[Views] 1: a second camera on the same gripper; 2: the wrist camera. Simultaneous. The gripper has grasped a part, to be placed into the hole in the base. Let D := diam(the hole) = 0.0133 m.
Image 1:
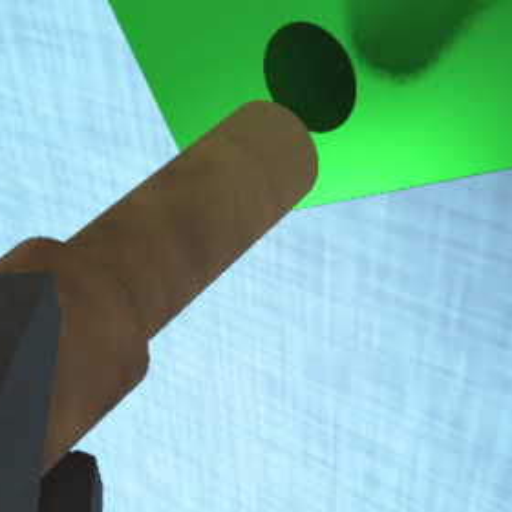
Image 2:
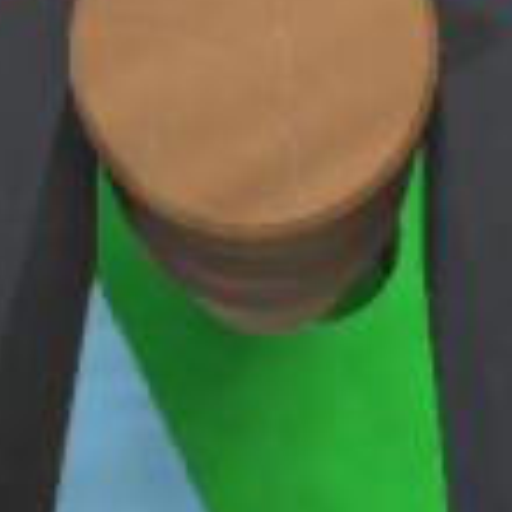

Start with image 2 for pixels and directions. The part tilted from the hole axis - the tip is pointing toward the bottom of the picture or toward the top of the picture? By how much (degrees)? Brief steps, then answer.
Tip at (268, 241)
50 mm back along its center line: (257, 96)
If it were straight, that would be at (258, 52)
The difference has a component of 43.6 px toward the bottom of the picture
At about 19.6 px/mm, that's 43.6 / 19.6 = 2.2 mm
Its rear end leans asin(2.2 / 50) = 3° that way, so its tip points toward the top of the picture
So: 3° up

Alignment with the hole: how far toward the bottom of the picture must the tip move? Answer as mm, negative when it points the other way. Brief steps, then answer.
Tip at (268, 241), hole at (313, 230)
Gap along the axis ≈ 10.2 mm
Pushed straight in, it lands at (270, 267)
Its miss has a component of 37.3 px toward the bottom of the picture
Scale that way ≈ 13.94 px/mm
Offset = 37.3 / 13.94 = 2.7 mm
So: -2.7
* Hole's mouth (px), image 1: (308, 79)
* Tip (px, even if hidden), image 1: (277, 148)
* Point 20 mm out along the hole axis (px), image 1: (204, 155)
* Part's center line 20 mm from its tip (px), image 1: (171, 237)
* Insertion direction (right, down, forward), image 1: [0.63, -0.61, 0.48]
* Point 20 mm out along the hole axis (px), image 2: (314, 171)
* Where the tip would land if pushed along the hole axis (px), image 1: (326, 110)
